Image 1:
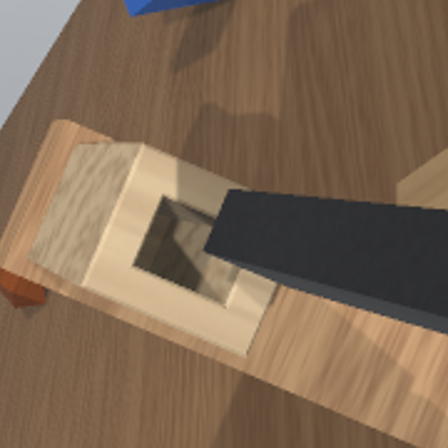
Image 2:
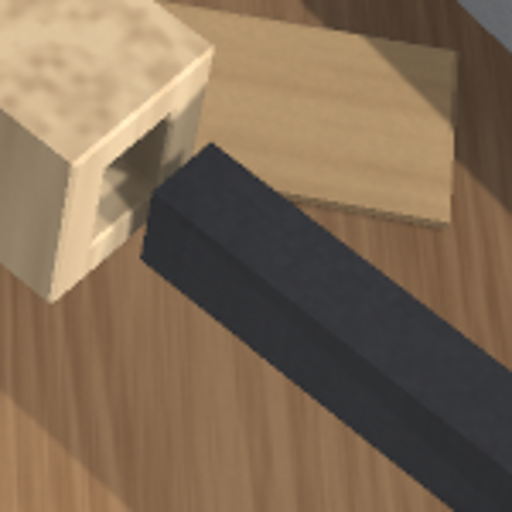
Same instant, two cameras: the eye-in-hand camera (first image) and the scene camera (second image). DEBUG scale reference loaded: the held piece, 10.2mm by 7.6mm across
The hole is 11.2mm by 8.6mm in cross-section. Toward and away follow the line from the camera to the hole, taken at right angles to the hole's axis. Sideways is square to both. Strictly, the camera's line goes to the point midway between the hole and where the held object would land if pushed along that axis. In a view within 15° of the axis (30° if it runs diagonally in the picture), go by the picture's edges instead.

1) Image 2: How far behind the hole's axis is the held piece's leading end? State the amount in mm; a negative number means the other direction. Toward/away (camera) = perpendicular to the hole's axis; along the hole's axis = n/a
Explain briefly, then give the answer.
Image 2: tip at (175, 200), hole at (133, 178)
Image 1: tip at (258, 237), hole at (195, 250)
Let g be the gap along the axis, d the offset away from image 2's camera, and s the offset downward in image 2
s ≈ -0.7 mm
In image 2 it looks 3.8 mm out along the axis: 0.95 g + 0.31 d = 3.8
In image 1 it looks 5.9 mm out along the axis: 0.36 g + 0.85 d + 0.38 s = 5.9
Solving: g = 1.9 mm, d = 6.5 mm
Answer: 6.5

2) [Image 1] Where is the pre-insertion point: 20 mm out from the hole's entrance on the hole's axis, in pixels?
(275, 272)

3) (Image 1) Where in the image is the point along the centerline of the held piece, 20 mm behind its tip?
(353, 257)

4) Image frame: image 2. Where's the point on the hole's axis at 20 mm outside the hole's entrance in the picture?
(325, 329)

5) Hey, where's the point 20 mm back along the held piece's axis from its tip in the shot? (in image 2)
(365, 350)

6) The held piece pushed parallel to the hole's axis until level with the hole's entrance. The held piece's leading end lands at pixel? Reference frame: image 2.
(157, 187)

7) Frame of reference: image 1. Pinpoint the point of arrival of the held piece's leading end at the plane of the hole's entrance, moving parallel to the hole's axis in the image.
(250, 236)

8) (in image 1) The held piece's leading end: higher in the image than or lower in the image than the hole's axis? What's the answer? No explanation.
Higher
